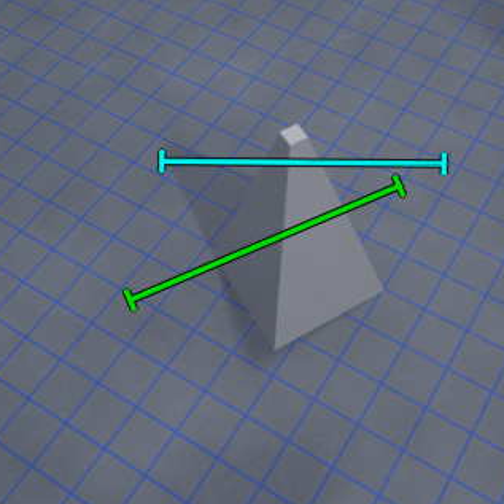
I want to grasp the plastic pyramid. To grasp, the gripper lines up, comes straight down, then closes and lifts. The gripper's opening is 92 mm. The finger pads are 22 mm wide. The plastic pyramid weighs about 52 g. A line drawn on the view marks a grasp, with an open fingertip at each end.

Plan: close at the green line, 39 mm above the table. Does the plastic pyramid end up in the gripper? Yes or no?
Yes
